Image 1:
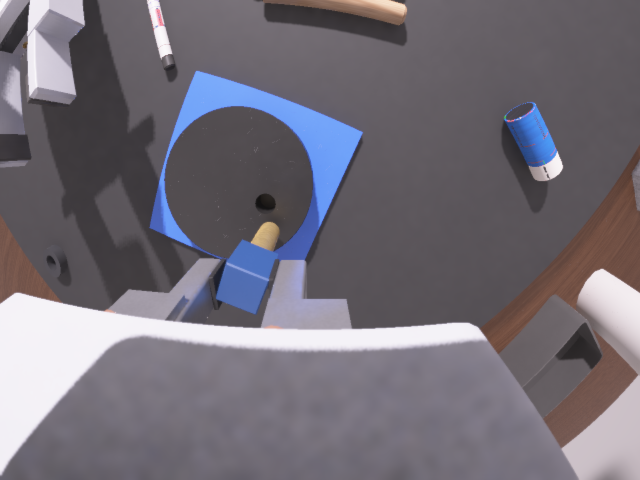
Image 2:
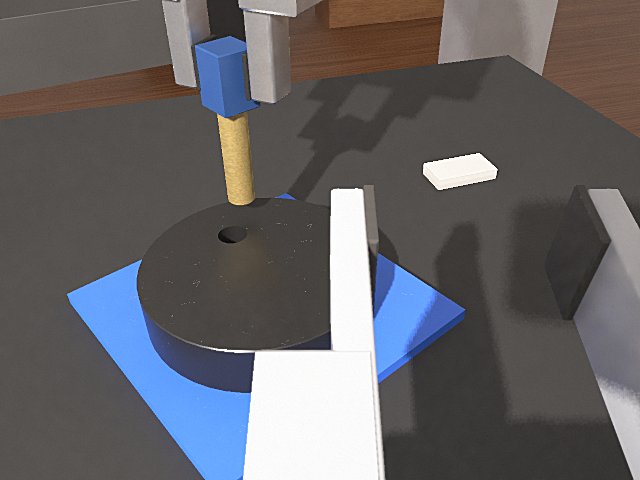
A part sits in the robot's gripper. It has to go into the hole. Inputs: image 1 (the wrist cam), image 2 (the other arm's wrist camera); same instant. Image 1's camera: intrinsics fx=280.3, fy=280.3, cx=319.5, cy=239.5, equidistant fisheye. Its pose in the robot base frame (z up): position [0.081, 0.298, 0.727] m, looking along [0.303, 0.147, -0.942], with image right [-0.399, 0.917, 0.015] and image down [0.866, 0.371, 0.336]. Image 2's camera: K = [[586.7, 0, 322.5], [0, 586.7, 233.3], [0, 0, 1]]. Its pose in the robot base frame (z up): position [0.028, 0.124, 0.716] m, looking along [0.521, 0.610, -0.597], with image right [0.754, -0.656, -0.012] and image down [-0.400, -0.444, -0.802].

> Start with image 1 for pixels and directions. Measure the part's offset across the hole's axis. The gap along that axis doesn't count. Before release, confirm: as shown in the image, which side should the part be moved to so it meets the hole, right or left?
Left
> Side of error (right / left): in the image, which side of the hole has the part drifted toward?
Right
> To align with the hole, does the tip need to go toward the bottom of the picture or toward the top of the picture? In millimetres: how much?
Up, 13.0 mm
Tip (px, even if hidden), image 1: (269, 231)
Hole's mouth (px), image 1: (265, 203)
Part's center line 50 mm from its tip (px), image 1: (248, 274)
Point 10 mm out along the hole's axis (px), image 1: (262, 208)
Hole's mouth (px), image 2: (232, 234)
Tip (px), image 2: (241, 199)
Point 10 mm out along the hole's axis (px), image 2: (229, 213)
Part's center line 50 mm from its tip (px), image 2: (228, 78)
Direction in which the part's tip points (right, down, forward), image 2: [0.01, 0.80, 0.60]
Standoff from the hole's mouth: 7.8 mm
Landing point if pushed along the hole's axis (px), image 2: (243, 215)
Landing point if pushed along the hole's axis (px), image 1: (271, 227)
